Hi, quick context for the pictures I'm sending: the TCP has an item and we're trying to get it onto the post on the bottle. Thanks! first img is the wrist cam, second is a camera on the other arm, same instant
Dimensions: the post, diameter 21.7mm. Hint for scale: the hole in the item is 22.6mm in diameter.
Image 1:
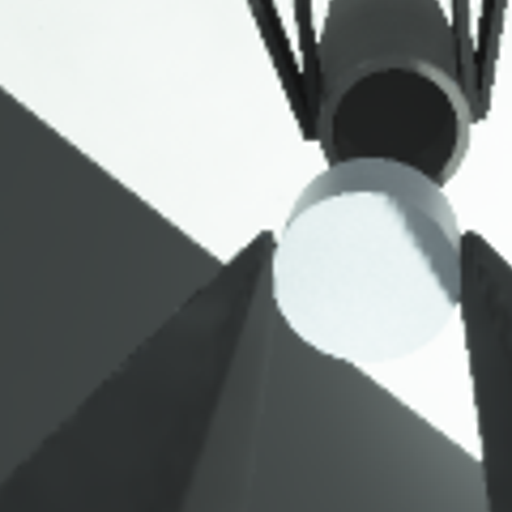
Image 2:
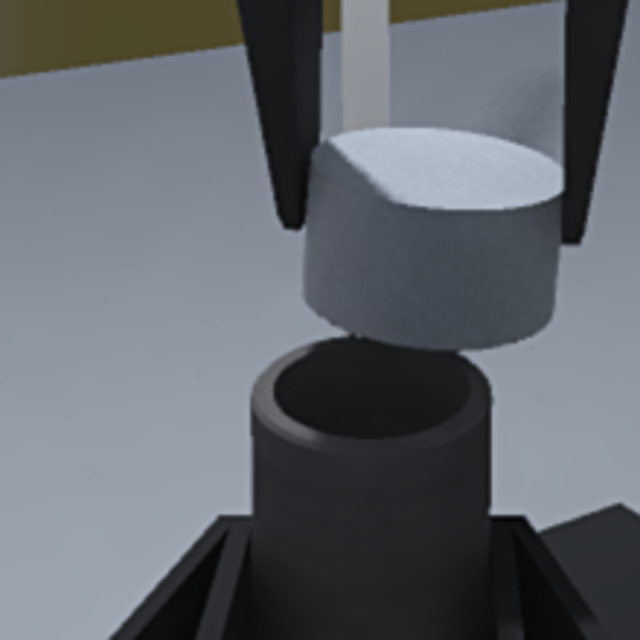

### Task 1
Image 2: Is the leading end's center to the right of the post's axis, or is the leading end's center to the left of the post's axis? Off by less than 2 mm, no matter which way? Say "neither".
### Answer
right

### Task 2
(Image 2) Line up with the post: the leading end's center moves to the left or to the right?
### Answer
left

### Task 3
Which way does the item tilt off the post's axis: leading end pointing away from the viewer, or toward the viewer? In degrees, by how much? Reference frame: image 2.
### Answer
toward, 3°

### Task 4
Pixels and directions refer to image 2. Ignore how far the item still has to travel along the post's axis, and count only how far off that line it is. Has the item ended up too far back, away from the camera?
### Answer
Yes

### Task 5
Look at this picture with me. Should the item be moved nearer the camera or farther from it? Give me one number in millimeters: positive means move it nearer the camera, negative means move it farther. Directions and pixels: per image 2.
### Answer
+15 mm

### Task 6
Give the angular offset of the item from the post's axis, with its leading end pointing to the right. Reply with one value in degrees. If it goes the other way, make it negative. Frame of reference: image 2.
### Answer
-5

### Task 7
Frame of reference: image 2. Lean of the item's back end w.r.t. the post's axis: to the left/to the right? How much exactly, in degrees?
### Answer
right, 5°
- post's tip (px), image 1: (395, 130)
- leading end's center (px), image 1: (373, 239)
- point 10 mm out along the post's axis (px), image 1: (396, 149)
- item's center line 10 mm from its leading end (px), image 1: (368, 269)
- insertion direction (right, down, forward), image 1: [0.00, -0.40, 0.92]
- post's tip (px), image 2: (372, 387)
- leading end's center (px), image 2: (427, 298)
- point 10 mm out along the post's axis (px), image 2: (372, 281)
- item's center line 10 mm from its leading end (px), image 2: (436, 199)
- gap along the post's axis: 1 mm
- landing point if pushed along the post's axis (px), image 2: (426, 311)
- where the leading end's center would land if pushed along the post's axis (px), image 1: (373, 236)
